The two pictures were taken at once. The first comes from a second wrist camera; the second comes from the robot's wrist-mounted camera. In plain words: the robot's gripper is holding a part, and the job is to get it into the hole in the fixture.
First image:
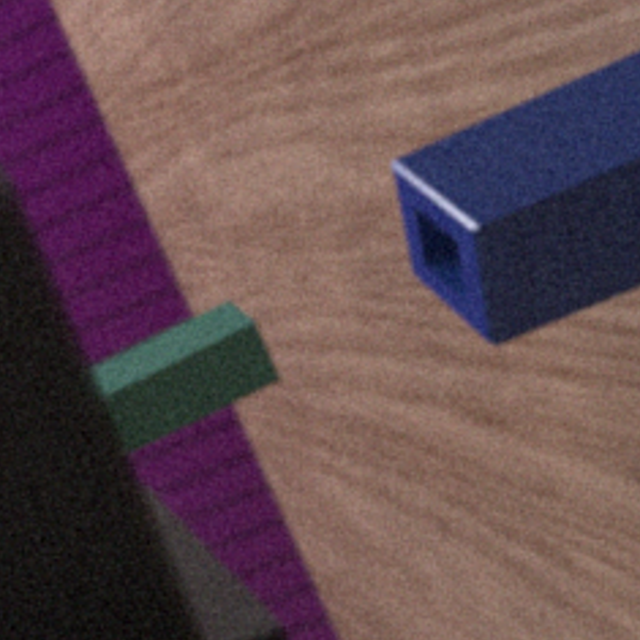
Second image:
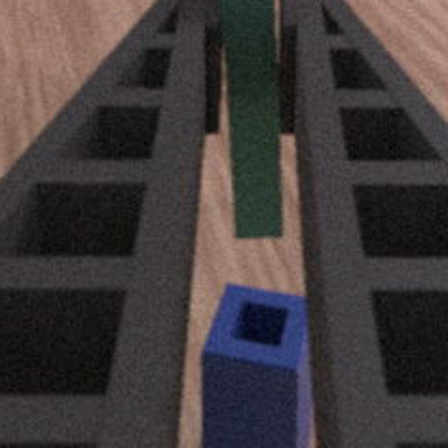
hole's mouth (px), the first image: [440, 253]
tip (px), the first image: [254, 339]
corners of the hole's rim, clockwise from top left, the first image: [413, 205], [457, 241], [467, 302], [424, 265]
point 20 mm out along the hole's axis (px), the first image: [249, 335]
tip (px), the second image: [259, 221]
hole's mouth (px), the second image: [260, 323]
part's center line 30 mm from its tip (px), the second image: [251, 47]
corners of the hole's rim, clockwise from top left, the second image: [242, 300], [289, 309], [279, 347], [229, 338]
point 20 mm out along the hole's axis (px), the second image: [261, 218]
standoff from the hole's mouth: 20 mm
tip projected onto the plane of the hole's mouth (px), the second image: [257, 325]
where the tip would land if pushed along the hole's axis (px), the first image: [443, 258]

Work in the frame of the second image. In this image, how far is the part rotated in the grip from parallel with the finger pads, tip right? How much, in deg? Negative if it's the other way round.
3

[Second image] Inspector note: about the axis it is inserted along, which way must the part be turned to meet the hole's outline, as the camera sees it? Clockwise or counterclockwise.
clockwise

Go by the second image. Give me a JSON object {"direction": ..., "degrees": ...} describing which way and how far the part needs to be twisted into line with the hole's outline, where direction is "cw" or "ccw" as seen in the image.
{"direction": "cw", "degrees": 13}

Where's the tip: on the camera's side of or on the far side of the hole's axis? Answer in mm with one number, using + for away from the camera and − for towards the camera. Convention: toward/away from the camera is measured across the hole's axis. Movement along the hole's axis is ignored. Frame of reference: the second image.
0

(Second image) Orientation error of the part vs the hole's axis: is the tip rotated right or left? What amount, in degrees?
right, 3°

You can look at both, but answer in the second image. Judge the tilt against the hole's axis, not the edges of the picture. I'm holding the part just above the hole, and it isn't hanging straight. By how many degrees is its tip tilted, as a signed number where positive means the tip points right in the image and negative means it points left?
3°

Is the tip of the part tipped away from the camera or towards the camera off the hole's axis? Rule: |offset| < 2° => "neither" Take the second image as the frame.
neither

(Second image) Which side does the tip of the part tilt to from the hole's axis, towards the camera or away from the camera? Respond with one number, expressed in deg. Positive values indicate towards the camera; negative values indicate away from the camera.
-1
